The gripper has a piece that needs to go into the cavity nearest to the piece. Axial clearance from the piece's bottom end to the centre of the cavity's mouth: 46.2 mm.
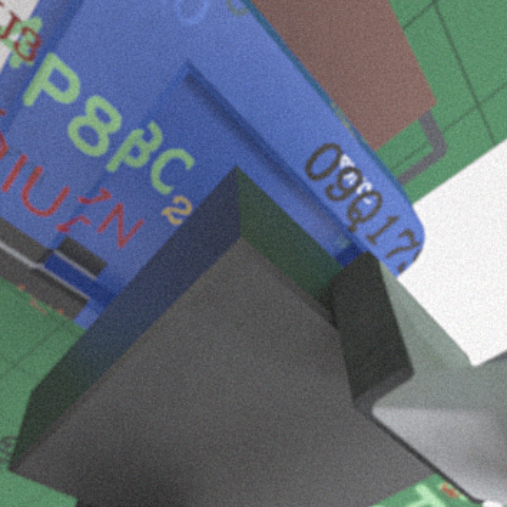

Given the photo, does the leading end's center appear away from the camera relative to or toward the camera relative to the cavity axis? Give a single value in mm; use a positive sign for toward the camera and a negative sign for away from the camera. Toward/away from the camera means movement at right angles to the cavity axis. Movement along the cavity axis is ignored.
2.3
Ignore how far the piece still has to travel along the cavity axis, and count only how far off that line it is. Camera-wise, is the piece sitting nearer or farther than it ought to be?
nearer
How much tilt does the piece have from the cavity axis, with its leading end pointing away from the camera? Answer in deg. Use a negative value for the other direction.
-1
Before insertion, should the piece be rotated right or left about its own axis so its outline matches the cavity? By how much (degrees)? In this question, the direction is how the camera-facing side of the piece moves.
0°
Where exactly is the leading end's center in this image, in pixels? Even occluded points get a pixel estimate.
[243, 378]
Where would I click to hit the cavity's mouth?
[204, 264]
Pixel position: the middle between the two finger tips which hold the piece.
[248, 432]
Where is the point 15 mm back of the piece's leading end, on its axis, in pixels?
[246, 436]
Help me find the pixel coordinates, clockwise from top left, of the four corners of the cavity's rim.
[188, 75], [366, 257], [214, 383], [40, 271]
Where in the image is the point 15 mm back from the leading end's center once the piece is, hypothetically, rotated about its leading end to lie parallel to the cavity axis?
[247, 435]
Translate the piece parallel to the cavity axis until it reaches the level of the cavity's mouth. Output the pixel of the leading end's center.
[234, 255]
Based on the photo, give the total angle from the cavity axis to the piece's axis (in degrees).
1
